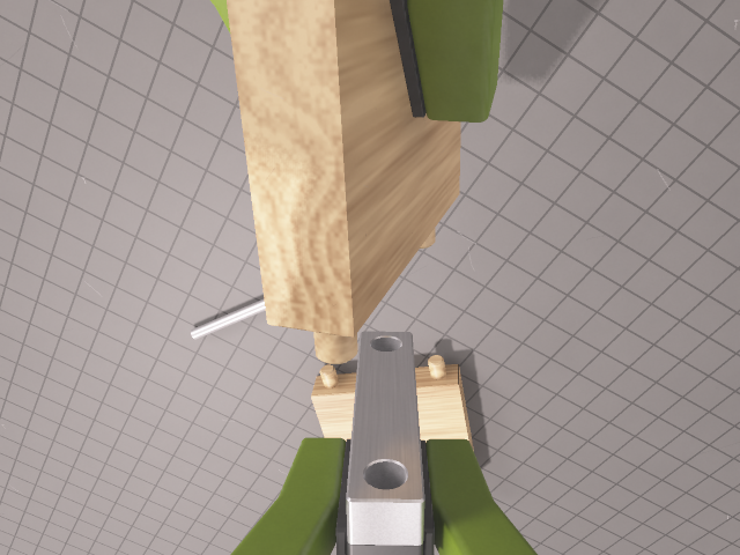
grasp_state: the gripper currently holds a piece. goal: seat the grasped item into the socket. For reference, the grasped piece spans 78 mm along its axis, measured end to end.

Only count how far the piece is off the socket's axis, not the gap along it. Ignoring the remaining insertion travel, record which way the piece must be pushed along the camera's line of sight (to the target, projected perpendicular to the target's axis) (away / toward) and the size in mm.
Away, 3.4 mm
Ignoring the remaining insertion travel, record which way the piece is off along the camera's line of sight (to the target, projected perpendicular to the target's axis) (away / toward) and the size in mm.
Toward, 3.4 mm
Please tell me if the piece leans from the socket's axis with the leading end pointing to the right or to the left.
right
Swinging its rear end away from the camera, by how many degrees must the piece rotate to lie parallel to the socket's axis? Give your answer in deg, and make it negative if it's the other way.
2
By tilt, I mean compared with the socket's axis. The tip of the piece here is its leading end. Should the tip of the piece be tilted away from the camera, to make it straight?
No
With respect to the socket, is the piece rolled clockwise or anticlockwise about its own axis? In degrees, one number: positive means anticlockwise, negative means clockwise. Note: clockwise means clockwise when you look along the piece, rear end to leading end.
-19
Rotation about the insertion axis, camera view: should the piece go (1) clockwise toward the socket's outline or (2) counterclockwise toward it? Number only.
2
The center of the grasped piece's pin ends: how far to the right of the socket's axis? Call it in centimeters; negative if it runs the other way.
-0.02
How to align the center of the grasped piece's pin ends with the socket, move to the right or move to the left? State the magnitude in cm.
right, 0.02 cm
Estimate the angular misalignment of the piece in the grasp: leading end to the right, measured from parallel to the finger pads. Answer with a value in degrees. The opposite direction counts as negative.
1
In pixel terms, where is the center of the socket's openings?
(385, 398)
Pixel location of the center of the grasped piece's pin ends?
(385, 290)
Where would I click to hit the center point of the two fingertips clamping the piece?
(380, 95)
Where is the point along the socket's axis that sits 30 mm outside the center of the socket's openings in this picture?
(386, 266)
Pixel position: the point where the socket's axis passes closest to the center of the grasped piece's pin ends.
(386, 283)
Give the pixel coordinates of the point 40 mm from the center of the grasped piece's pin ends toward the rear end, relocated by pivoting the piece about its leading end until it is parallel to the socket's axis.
(386, 69)
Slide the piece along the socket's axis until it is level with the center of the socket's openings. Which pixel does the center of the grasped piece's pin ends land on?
(384, 407)
